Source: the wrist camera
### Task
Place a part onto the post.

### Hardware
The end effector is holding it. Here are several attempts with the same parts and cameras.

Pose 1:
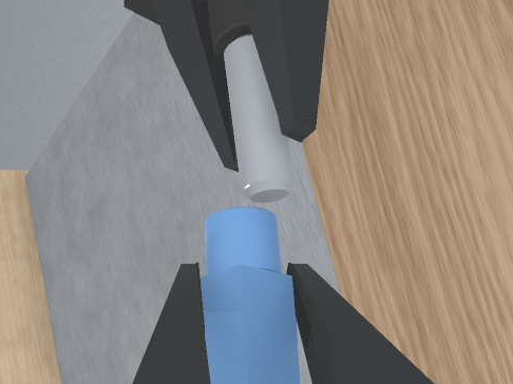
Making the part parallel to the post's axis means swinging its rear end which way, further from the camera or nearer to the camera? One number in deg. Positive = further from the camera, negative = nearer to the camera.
5.1
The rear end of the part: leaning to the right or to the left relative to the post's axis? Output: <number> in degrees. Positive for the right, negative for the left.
-3.4
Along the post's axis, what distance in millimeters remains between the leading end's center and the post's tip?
2.5 mm

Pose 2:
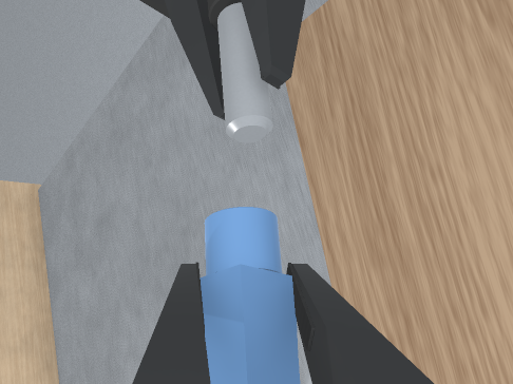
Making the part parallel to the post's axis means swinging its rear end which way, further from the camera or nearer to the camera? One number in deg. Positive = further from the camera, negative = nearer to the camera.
0.3
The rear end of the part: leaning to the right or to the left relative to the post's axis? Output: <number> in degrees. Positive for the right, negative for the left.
-1.3
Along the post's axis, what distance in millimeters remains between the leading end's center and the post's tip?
26.3 mm

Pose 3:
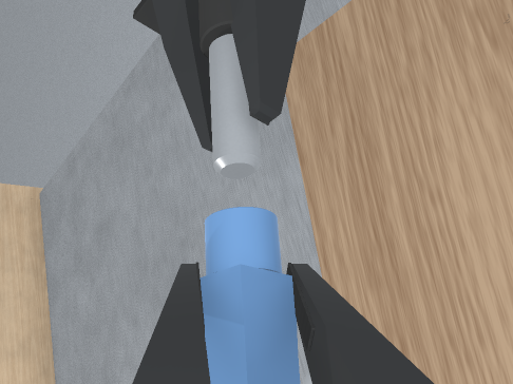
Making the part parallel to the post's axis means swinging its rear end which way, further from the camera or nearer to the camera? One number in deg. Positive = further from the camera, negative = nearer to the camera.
0.0
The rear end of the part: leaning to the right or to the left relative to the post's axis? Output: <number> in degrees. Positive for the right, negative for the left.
0.0
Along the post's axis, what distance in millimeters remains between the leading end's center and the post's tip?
15.0 mm

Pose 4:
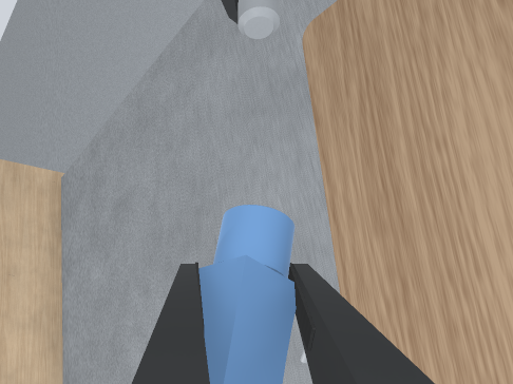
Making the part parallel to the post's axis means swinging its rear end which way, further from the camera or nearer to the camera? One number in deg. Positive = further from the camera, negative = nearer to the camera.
4.3
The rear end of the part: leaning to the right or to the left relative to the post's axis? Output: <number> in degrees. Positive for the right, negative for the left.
-8.7
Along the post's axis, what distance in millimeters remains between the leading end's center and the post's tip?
69.0 mm

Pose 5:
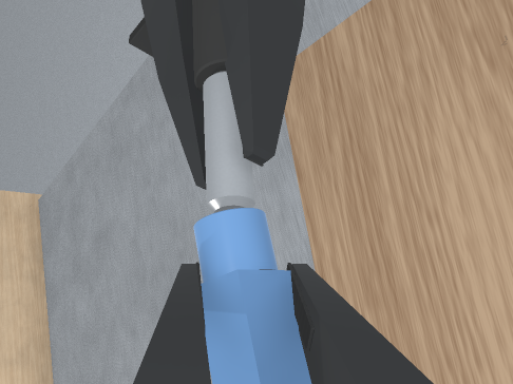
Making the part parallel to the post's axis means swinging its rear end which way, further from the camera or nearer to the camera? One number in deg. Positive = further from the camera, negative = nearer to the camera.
-4.3
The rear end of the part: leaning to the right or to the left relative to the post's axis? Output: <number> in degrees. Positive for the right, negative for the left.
8.0
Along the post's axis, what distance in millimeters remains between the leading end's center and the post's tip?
4.3 mm

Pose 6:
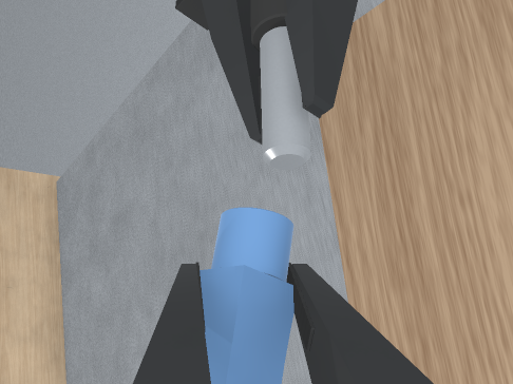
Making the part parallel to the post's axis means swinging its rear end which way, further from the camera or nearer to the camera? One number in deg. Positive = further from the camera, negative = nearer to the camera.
-0.2
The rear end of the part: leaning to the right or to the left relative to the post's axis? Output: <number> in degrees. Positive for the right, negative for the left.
-9.4
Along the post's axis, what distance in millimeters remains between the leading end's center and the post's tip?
19.1 mm

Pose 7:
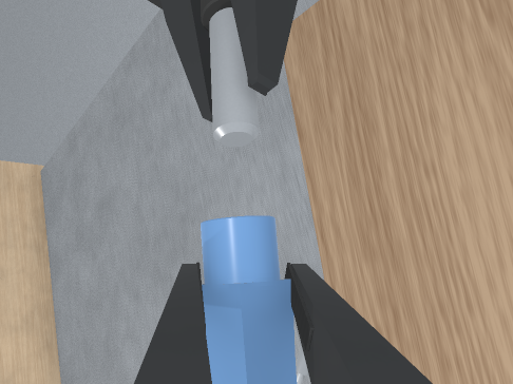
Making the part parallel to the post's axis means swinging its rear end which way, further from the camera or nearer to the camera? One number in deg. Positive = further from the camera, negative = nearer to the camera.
-13.7
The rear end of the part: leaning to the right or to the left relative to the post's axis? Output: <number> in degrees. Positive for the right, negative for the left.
1.5
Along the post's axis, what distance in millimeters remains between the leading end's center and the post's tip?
28.2 mm
